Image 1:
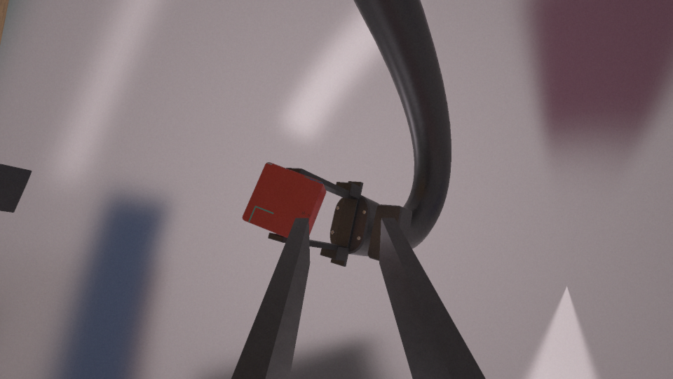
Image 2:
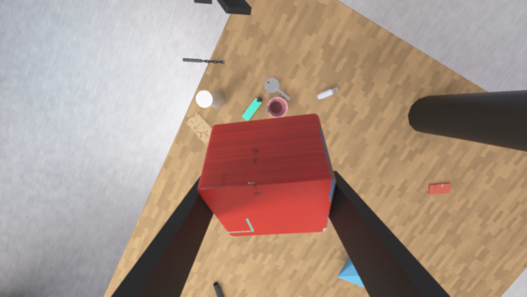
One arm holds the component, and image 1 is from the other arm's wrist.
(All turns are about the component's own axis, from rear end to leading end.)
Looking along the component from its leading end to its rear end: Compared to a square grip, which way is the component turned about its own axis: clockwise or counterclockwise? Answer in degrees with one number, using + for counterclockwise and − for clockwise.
-8.5
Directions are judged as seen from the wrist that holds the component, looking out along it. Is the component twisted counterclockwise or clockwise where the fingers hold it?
counterclockwise
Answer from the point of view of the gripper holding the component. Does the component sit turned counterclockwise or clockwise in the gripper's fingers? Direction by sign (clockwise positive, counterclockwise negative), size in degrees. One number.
-8.5
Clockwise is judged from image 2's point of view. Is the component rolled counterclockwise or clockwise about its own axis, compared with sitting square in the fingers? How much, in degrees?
8.5 deg counterclockwise
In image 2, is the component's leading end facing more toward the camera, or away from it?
away
